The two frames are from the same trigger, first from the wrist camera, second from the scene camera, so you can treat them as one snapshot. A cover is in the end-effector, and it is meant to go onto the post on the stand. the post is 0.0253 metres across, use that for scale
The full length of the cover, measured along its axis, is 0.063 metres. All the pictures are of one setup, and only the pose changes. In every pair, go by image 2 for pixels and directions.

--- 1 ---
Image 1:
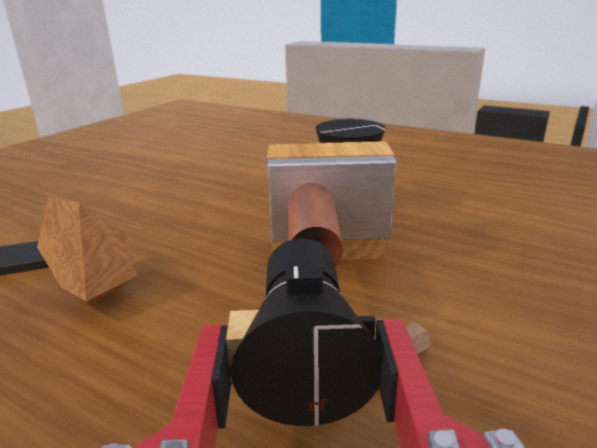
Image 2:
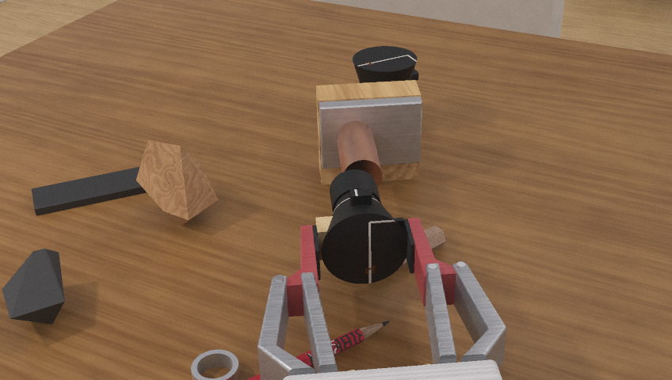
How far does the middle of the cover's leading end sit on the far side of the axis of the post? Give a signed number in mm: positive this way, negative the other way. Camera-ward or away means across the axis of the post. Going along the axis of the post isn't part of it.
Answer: 0.7
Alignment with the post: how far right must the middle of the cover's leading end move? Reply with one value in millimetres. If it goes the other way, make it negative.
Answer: 7.3
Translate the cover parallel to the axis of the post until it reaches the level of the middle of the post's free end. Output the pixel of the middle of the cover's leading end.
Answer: (351, 180)
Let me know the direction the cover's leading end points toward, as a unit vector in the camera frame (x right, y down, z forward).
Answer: [-0.09, -0.54, 0.84]
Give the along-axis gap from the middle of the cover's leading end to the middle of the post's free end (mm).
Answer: 11.6 mm

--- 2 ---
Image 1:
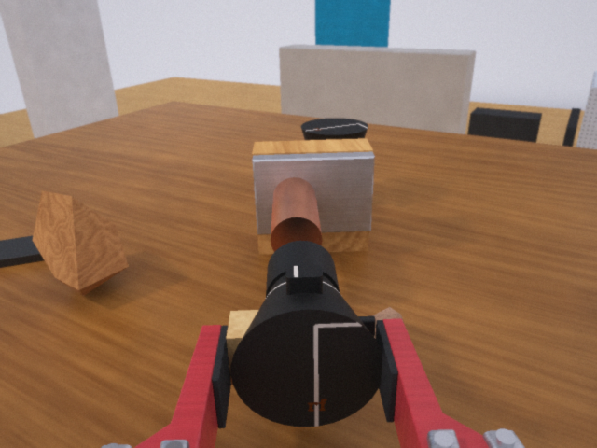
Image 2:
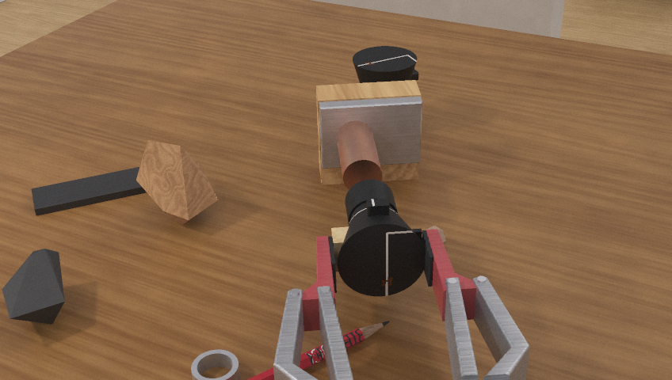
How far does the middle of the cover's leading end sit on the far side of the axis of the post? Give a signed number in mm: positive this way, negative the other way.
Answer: 1.7
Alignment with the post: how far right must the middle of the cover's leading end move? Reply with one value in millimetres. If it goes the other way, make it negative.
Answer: -1.2
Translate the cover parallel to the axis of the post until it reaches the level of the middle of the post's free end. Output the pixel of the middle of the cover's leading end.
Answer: (365, 178)
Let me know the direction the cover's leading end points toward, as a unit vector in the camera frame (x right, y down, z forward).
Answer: [-0.08, -0.53, 0.85]
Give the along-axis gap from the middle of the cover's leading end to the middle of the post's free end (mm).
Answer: 25.2 mm

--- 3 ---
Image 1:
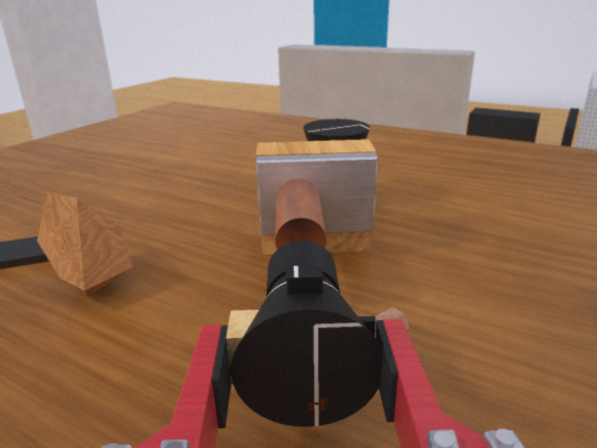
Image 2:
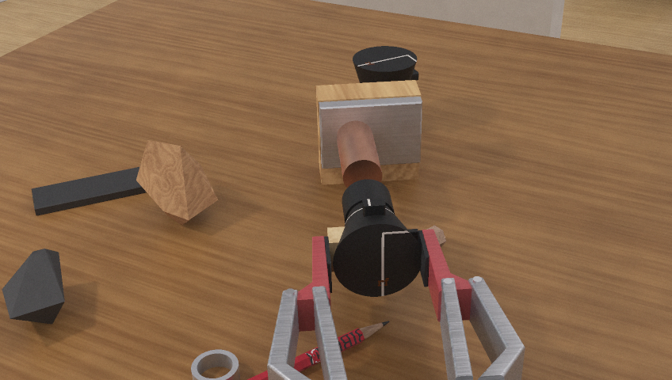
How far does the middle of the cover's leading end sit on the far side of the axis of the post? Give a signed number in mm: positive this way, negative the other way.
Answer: 0.2
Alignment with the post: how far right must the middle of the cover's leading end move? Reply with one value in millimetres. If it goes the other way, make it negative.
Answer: 0.6
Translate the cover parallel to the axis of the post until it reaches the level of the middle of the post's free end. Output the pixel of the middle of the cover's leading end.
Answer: (361, 177)
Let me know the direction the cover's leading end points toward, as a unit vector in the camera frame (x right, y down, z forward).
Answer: [-0.07, -0.53, 0.85]
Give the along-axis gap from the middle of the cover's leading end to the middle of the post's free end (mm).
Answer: 26.6 mm

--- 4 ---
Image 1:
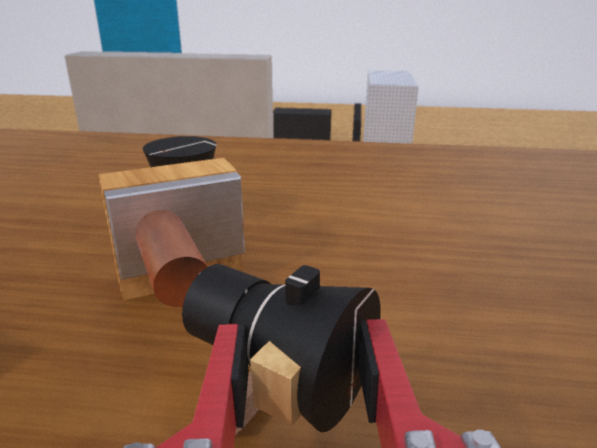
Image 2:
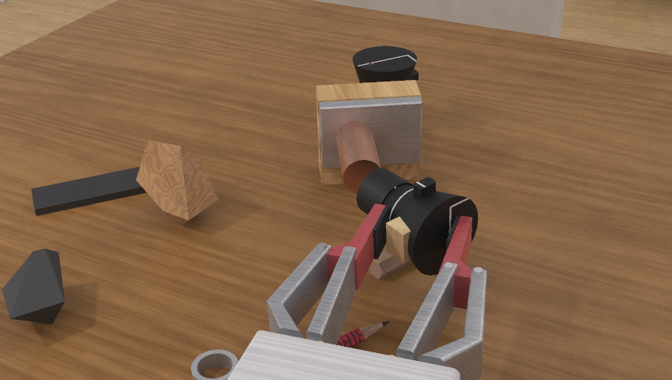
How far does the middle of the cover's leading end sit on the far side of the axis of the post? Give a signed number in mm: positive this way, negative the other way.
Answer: -3.0
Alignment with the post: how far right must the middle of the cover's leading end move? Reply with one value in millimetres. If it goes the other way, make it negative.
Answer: -6.2
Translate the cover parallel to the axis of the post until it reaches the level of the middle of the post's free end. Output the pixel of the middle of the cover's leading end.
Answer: (371, 171)
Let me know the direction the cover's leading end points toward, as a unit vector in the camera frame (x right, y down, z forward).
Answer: [-0.60, -0.41, 0.69]
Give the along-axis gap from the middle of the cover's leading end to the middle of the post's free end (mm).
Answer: 23.4 mm
